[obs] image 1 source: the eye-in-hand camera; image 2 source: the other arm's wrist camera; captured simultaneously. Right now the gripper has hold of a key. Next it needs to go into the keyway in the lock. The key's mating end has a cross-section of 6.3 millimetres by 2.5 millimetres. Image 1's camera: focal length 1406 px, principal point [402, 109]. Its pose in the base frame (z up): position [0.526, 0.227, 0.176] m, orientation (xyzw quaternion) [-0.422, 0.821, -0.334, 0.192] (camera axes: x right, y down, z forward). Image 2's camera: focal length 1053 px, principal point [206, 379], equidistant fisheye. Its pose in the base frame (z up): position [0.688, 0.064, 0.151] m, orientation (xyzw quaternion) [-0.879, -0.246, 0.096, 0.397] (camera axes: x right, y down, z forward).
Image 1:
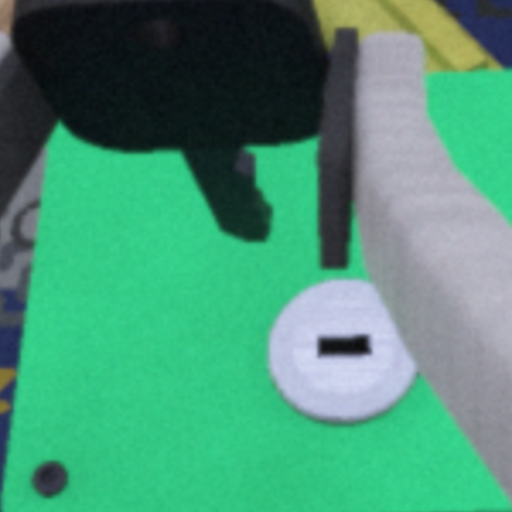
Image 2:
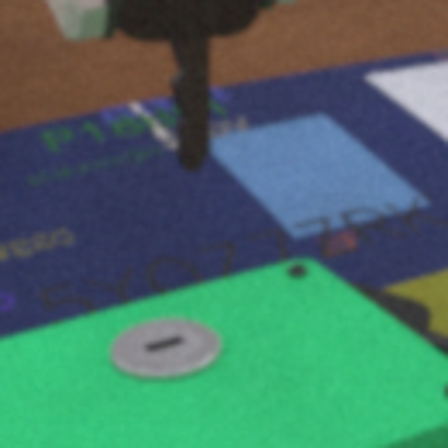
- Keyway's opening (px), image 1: [344, 346]
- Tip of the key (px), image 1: [257, 231]
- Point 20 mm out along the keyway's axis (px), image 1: [332, 269]
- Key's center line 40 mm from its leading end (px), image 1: [160, 16]
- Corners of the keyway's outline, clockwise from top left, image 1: [317, 336], [370, 334], [371, 355], [316, 357]
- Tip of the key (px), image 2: [190, 170]
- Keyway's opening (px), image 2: [165, 344]
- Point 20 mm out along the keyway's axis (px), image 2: [155, 236]
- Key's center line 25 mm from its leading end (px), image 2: [186, 14]
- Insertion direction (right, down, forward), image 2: [0.06, 0.85, 0.52]
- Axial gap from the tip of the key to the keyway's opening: 29.6 mm
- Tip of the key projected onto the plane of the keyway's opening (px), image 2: [201, 332]
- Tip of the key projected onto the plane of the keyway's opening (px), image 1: [285, 351]

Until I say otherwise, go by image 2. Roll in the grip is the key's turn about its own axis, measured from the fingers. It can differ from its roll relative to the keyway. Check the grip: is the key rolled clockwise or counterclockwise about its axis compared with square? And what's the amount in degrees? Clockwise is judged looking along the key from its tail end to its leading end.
0 degrees

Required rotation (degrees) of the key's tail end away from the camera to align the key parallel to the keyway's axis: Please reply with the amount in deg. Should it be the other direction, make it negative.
-5

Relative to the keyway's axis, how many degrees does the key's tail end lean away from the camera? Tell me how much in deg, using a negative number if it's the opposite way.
5

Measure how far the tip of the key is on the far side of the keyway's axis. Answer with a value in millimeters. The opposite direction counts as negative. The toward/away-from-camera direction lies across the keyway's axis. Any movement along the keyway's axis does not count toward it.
3.1

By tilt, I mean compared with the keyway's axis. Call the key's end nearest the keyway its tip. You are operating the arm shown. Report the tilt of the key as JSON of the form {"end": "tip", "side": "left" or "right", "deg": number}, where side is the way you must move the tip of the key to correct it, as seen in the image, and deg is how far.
{"end": "tip", "side": "right", "deg": 3}

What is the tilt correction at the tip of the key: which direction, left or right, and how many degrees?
Right, 3°
